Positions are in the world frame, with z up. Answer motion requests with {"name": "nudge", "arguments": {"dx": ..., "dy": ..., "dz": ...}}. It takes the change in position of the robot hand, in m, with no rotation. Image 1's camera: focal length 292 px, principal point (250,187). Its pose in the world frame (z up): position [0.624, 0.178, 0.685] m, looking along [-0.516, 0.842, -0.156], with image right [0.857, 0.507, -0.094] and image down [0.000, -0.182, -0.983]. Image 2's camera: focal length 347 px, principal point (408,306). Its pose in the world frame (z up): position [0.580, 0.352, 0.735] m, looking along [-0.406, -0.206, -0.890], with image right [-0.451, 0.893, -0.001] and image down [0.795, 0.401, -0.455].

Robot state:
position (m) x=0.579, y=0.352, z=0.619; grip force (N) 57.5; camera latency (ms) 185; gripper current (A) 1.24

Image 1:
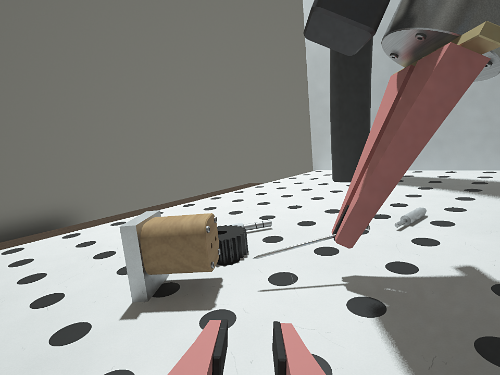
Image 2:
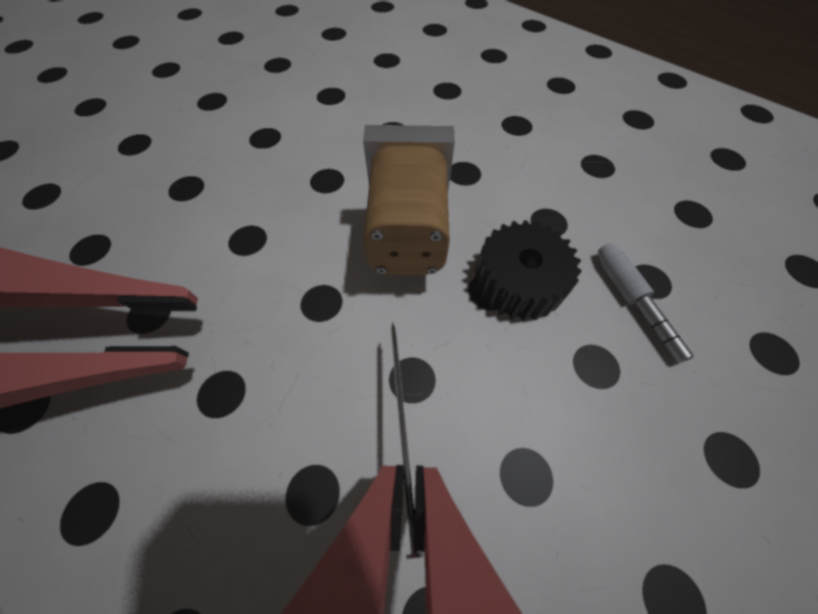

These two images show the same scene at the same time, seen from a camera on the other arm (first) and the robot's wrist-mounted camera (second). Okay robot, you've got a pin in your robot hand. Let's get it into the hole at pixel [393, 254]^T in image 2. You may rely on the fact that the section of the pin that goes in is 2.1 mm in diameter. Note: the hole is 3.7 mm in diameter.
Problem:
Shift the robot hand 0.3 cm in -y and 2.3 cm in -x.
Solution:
{"name": "nudge", "arguments": {"dx": -0.023, "dy": -0.003, "dz": 0.000}}

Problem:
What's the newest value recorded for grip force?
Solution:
57.5 N
